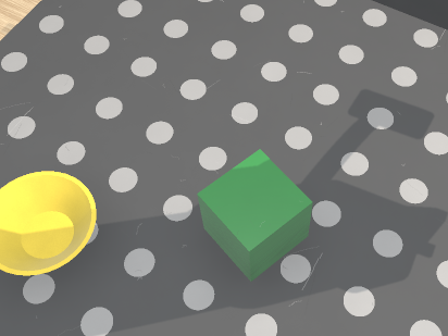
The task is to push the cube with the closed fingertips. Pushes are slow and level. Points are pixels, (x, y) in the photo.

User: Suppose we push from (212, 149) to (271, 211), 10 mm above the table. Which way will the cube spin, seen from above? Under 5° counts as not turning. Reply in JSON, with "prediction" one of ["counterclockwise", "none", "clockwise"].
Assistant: {"prediction": "clockwise"}
